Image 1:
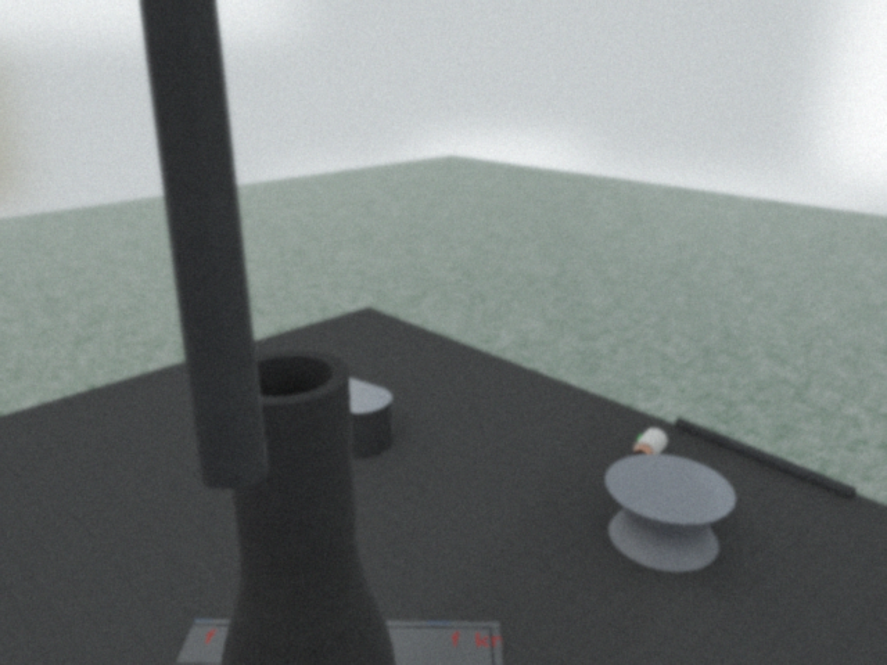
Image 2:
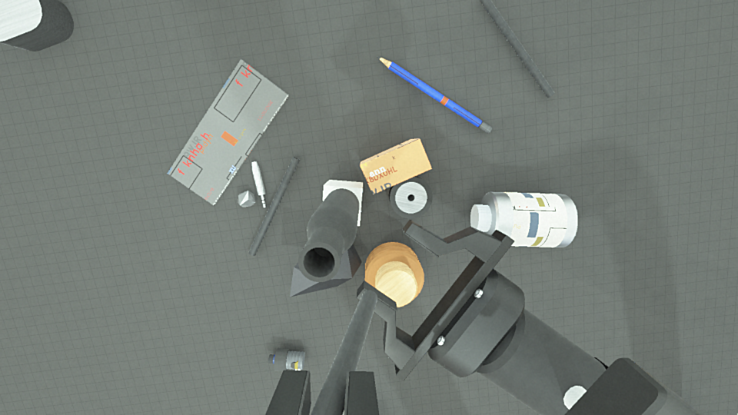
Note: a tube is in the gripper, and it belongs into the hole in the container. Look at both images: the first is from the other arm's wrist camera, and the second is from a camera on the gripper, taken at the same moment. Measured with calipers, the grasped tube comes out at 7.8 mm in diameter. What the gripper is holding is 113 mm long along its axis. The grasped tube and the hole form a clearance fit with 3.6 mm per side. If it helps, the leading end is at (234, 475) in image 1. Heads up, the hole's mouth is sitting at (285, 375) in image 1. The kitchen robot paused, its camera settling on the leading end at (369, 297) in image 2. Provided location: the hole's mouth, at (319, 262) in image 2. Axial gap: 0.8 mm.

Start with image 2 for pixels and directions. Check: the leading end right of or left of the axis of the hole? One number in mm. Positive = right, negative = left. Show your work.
Leading end at (369, 297), hole at (319, 262)
Gap along the axis ≈ 0.8 mm
Pushed straight in, it lands at (369, 297)
Its miss has a component of 55.2 px right
Scale that way ≈ 2.08 px/mm
Offset = 55.2 / 2.08 = 26.5 mm
=> 26.5

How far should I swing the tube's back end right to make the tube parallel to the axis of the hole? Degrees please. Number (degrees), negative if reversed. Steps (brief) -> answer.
Leading end at (369, 297)
50 mm back along its center line: (348, 356)
If it were straight, that would be at (370, 363)
The difference has a component of 23.2 px left
At about 2.94 px/mm, that's 23.2 / 2.94 = 7.9 mm
Its back end leans asin(7.9 / 50) = 9° that way, so its leading end points right
=> 9

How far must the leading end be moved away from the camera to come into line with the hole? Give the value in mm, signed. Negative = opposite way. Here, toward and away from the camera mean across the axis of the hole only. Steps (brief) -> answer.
Image 2: leading end at (369, 297), hole at (319, 262)
Image 1: leading end at (234, 475), hole at (285, 375)
Let g be the gap along the axis, d the offset away from image 2's camera, and s the offset to the right in image 2
s ≈ 26.5 mm
In image 2 it looks 7.1 mm out along the axis: 0.36 g + 0.91 d - 0.21 s = 7.1
In image 1 it looks -11.2 mm out along the axis: 0.91 g - 0.1 d - 0.4 s = -11.2
Solving: g = 0.8 mm, d = 13.6 mm
=> -13.6

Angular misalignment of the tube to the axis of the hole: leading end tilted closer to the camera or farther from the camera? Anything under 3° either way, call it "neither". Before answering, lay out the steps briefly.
Leading end at (369, 297)
50 mm back along its center line: (348, 356)
If it were straight, that would be at (370, 363)
The difference has a component of 2.8 px closer to the camera
At about 2.66 px/mm, that's 2.8 / 2.66 = 1.1 mm
Its back end leans asin(1.1 / 50) = 1° that way, so its leading end points farther from the camera
=> neither

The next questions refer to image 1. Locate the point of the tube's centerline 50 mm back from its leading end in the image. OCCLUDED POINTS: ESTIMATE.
(181, 28)

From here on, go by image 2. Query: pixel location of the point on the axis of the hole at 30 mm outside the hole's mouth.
(308, 288)

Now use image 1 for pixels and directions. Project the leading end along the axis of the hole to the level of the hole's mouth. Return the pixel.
(235, 480)

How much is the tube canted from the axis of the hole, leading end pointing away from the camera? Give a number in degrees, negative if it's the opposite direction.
-9

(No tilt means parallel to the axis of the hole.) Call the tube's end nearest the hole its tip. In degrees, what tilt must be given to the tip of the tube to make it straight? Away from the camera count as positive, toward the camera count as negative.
+9°
